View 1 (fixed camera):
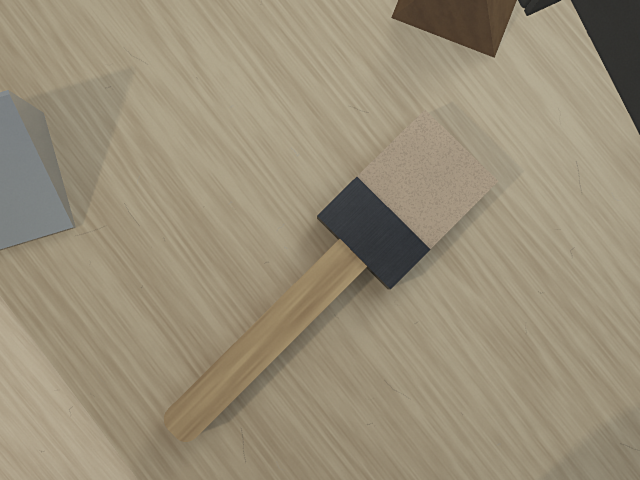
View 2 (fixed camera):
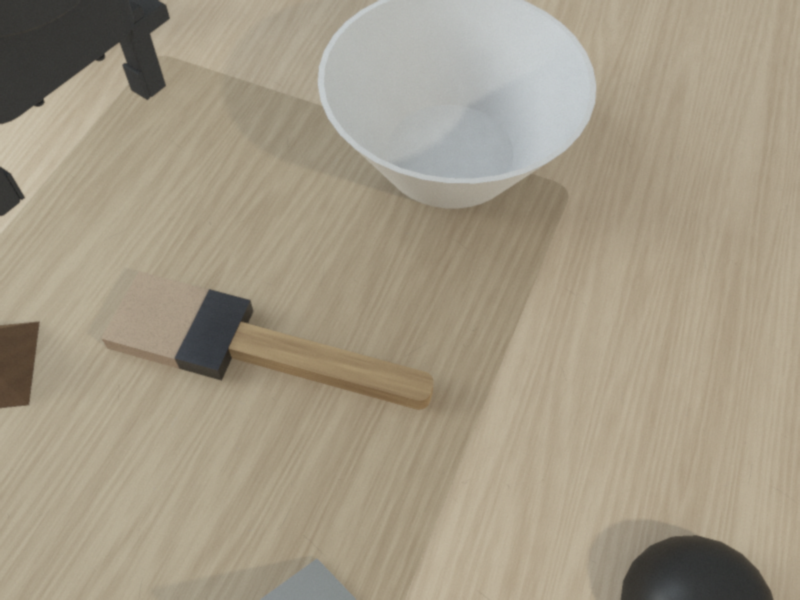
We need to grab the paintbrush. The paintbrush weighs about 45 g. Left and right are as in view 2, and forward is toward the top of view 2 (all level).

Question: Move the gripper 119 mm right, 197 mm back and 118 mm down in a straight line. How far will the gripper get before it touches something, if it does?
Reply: About 214 mm
